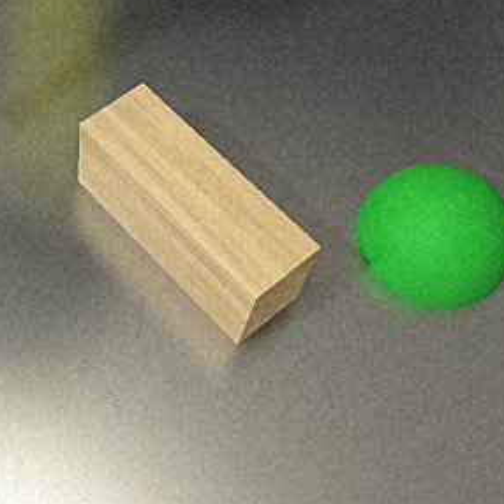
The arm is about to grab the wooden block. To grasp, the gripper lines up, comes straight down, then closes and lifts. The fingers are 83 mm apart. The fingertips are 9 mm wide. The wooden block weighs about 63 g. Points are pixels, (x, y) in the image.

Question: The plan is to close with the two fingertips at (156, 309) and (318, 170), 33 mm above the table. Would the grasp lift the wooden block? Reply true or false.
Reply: true
